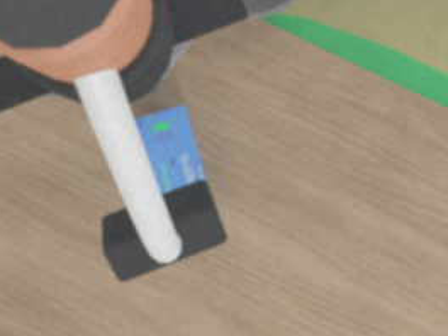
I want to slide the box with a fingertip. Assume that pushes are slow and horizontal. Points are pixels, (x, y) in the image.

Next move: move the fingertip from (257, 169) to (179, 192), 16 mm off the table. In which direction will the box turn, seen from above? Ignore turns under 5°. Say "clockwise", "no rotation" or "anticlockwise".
clockwise
